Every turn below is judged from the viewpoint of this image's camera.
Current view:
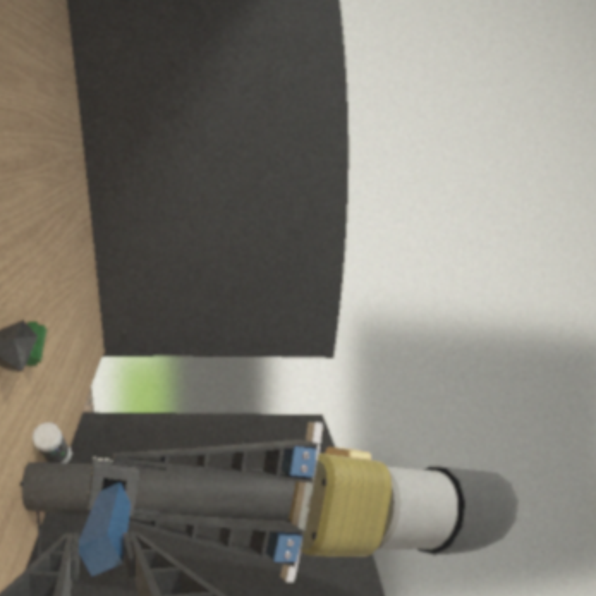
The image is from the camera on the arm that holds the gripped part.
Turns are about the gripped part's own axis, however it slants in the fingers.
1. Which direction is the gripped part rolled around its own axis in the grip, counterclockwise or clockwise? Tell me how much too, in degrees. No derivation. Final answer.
26° counterclockwise
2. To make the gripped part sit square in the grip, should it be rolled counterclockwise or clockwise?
Clockwise
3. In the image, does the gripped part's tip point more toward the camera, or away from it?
Away
